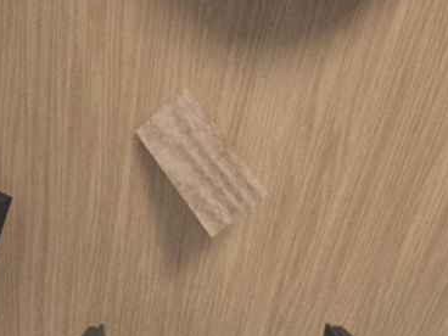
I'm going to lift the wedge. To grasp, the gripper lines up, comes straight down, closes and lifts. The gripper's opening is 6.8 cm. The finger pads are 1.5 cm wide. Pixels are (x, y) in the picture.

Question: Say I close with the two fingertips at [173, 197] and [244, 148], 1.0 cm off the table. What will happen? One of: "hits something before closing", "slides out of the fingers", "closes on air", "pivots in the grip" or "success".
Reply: success
